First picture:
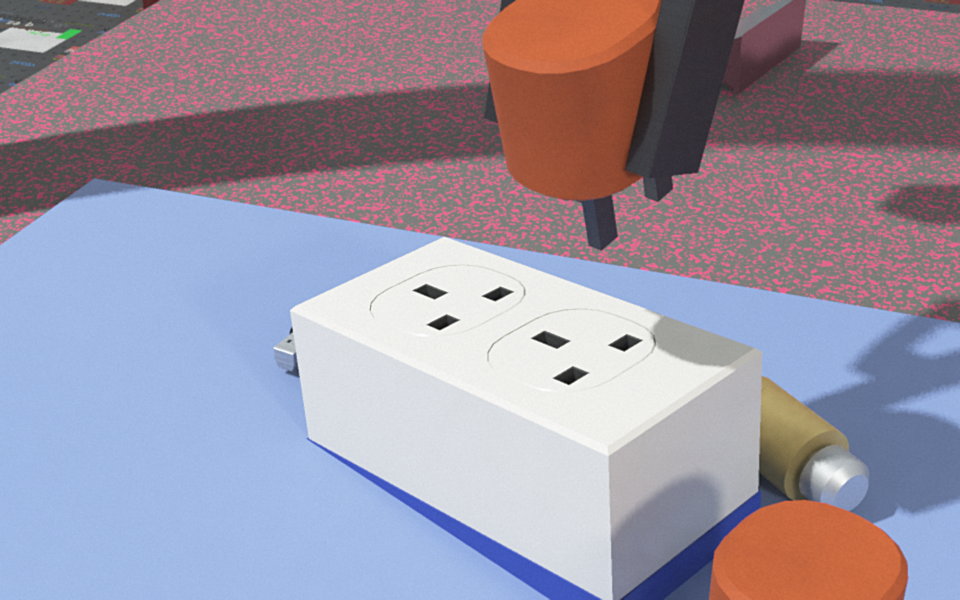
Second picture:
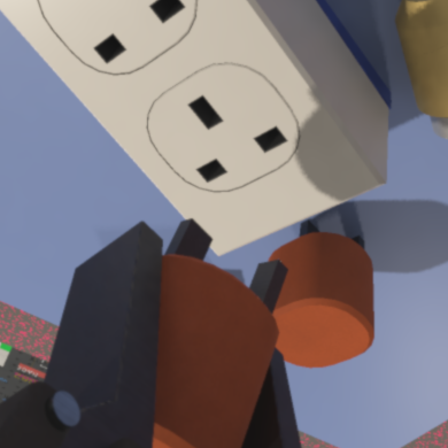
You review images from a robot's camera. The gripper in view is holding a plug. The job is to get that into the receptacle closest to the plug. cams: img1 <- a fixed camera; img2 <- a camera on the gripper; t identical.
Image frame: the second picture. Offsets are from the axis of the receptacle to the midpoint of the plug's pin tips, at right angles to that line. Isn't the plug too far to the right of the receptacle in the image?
Yes
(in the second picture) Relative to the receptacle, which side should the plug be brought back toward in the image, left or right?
Left
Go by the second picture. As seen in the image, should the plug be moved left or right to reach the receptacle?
Left
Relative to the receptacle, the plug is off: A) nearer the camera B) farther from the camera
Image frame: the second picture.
B
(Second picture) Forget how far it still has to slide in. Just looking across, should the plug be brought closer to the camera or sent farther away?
closer
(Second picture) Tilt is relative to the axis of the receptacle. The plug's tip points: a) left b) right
b
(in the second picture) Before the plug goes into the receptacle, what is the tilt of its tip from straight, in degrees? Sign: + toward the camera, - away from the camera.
+14°
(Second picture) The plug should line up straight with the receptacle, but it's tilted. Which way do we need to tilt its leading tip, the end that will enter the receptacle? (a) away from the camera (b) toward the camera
a
